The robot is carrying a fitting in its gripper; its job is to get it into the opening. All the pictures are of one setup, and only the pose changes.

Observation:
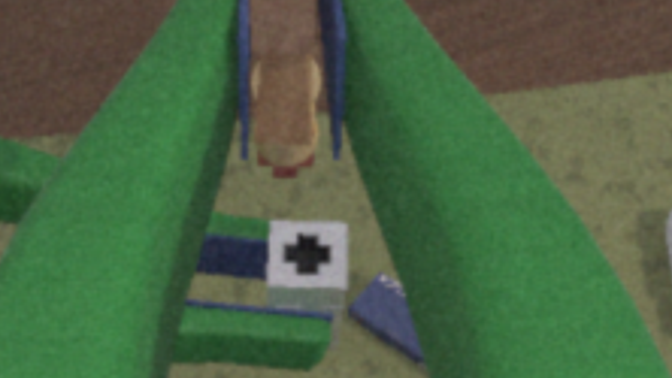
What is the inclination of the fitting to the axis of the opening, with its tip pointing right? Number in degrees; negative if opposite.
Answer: 1
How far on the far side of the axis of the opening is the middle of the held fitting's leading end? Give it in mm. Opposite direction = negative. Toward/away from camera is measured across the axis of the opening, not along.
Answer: -1.8
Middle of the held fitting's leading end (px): x=286, y=157
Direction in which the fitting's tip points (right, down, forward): [0.02, 0.74, 0.68]

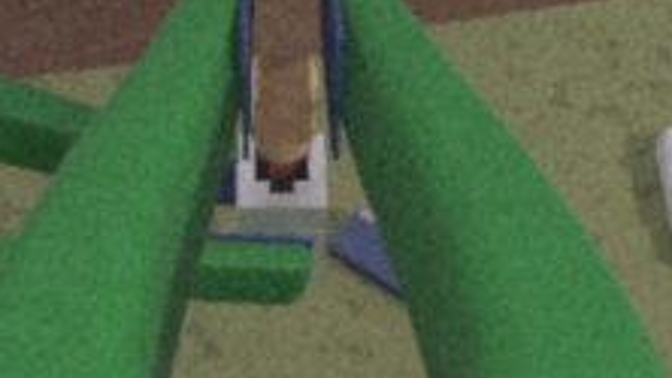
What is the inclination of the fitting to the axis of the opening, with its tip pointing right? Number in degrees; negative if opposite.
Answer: 0
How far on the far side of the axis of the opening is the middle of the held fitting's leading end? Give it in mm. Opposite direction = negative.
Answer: 0.0
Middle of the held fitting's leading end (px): x=282, y=151
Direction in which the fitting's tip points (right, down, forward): [0.00, 0.72, 0.70]

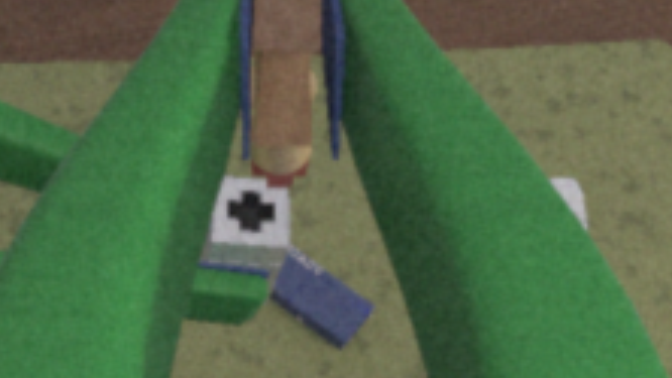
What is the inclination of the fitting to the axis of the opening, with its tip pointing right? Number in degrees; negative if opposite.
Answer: 10
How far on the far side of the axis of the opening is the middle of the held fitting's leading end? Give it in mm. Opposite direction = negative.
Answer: -8.6
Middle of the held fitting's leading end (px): x=278, y=167
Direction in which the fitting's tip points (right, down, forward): [-0.01, 0.77, 0.63]

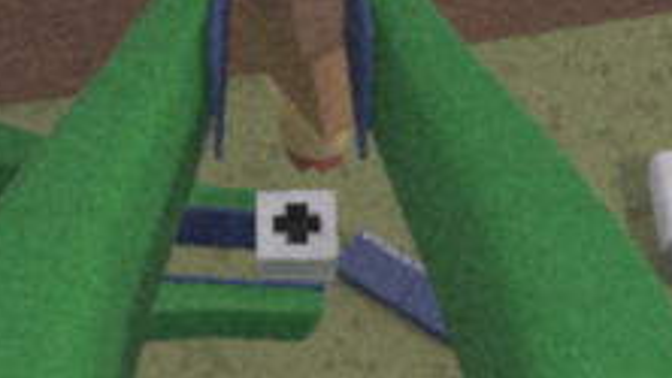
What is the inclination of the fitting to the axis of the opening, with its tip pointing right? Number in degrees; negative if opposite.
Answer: 7
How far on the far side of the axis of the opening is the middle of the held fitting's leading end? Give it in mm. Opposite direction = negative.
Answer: -2.0
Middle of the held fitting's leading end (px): x=316, y=151
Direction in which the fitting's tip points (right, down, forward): [0.13, 0.71, 0.69]

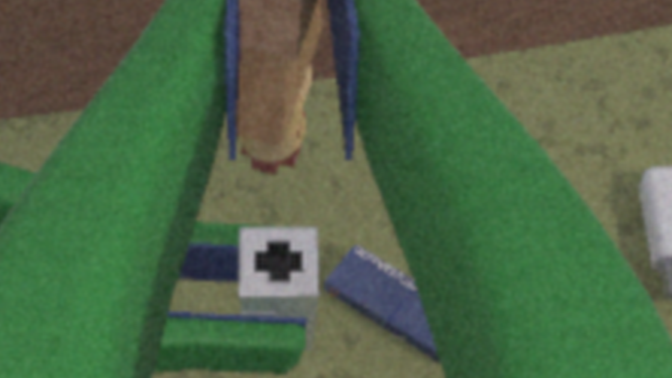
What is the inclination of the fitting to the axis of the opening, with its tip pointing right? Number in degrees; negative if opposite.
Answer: -2
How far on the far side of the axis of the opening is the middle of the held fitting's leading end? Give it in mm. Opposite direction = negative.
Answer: 2.2
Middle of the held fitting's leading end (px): x=271, y=151
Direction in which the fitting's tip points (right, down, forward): [-0.04, 0.72, 0.70]

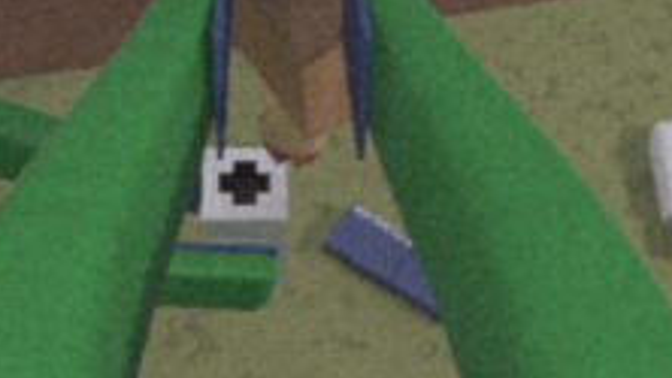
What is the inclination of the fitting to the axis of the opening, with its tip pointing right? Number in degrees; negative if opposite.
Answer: 2
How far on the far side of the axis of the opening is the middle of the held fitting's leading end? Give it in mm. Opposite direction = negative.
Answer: -0.5
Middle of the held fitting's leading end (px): x=293, y=145
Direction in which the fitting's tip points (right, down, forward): [0.05, 0.69, 0.72]
